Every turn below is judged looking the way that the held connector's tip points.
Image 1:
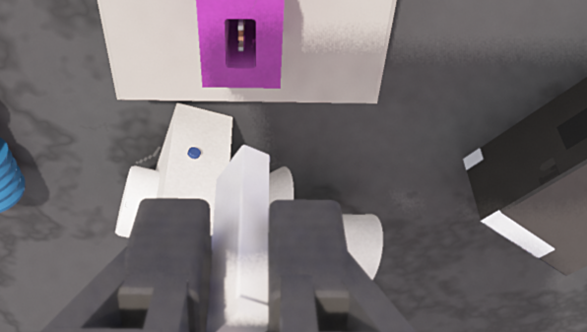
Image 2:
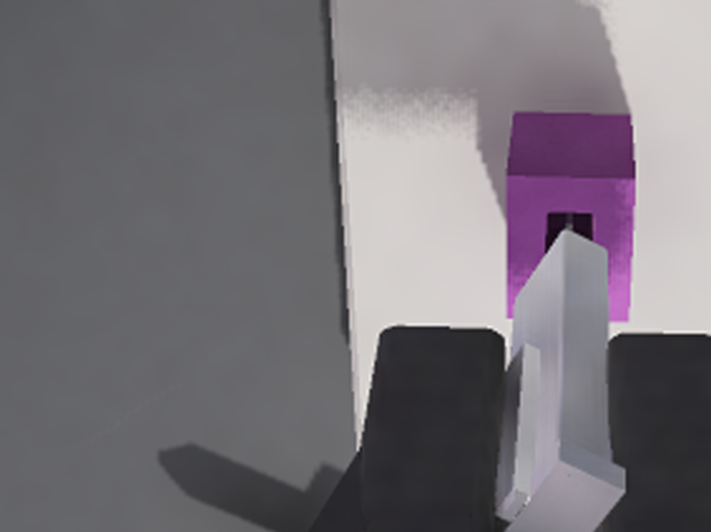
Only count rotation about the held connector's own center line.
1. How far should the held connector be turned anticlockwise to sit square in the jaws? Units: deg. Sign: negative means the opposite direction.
29

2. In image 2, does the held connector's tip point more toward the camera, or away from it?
Away
